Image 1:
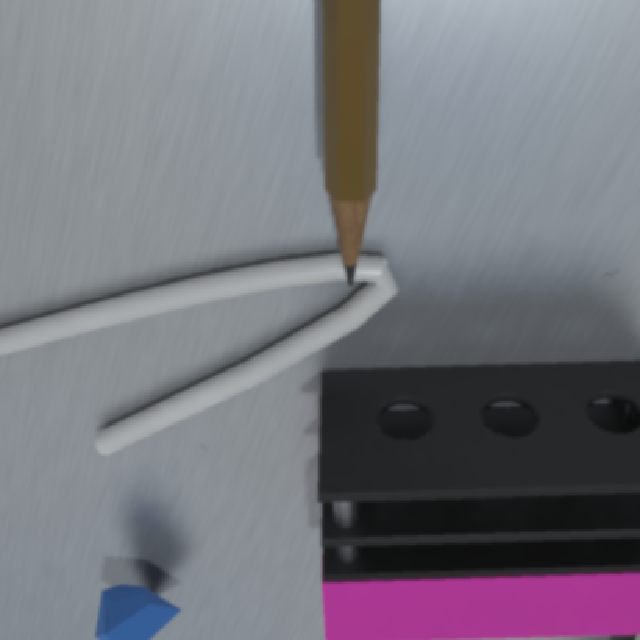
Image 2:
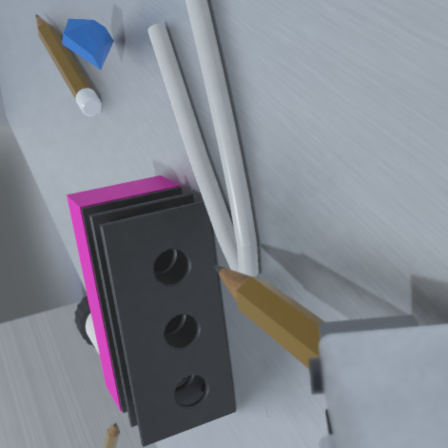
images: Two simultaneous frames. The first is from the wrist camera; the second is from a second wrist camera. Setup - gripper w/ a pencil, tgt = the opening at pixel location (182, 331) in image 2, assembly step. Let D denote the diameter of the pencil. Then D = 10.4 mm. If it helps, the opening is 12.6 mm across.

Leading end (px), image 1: (350, 284)
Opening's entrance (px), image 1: (510, 414)
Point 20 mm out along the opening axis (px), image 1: (515, 348)
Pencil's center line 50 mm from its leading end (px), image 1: (351, 66)
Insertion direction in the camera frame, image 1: [0.02, 0.88, 0.48]
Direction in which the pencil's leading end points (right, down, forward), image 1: [-0.01, 0.88, 0.48]
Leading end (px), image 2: (215, 266)
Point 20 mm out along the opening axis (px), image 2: (204, 354)
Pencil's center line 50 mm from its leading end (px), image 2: (307, 337)
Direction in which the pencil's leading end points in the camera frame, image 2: [-0.46, -0.28, 0.84]
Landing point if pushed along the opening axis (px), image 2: (170, 234)
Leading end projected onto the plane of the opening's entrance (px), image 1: (354, 415)
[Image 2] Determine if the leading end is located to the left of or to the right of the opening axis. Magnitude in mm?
Left, 3 mm
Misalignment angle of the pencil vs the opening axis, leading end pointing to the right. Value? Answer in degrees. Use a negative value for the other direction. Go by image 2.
0
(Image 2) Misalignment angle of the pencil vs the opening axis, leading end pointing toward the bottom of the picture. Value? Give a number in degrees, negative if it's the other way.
-2
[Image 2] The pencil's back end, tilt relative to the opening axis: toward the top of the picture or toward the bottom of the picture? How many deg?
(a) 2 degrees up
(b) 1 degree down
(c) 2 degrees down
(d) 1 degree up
c
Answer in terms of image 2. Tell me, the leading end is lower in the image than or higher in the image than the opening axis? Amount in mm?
Higher, 36 mm
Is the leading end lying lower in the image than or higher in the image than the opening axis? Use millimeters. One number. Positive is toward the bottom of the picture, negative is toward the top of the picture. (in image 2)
-36
